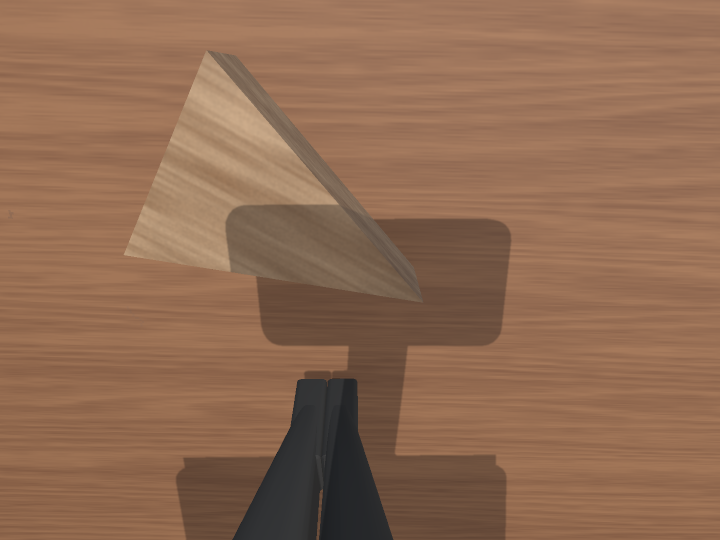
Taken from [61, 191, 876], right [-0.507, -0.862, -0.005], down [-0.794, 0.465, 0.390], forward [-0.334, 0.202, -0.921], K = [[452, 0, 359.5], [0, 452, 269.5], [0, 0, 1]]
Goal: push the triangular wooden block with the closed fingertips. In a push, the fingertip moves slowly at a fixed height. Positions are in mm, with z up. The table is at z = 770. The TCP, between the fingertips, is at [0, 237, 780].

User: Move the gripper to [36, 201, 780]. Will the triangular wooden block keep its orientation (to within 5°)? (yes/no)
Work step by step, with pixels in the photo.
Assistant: The push goes from [328, 395] to [381, 209].
In the photo, it goes mostly up.
The center of mass is at [265, 200].
The push's line passes right of the center of mass.
Pushing up, right of the center of mass, turns it counterclockwise.
Answer: no
